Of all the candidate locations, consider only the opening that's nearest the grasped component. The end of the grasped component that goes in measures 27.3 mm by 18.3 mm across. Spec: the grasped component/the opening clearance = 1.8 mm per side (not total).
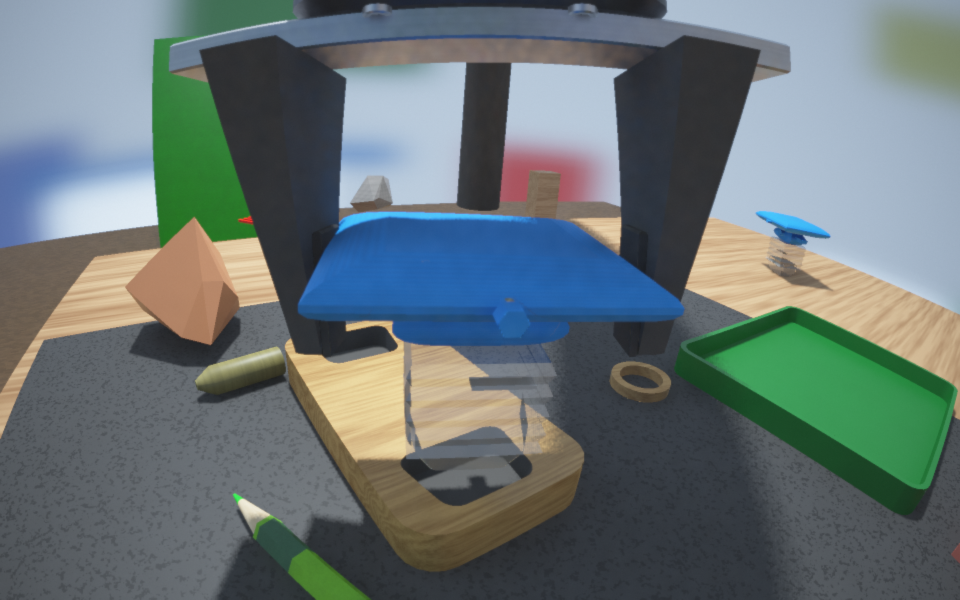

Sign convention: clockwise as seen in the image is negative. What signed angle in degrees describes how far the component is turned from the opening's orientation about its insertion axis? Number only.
-27
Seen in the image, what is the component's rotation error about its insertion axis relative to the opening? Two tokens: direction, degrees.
clockwise 27
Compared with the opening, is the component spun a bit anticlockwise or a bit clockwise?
clockwise
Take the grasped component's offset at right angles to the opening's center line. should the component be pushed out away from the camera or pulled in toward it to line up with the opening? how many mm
pushed out away from the camera, 5 mm
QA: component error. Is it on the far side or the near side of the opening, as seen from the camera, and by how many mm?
Near side, 5 mm
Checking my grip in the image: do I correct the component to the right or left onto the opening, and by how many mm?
Right, 2 mm
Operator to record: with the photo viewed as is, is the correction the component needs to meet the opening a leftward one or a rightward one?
Rightward
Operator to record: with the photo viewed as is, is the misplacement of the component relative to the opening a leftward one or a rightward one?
Leftward
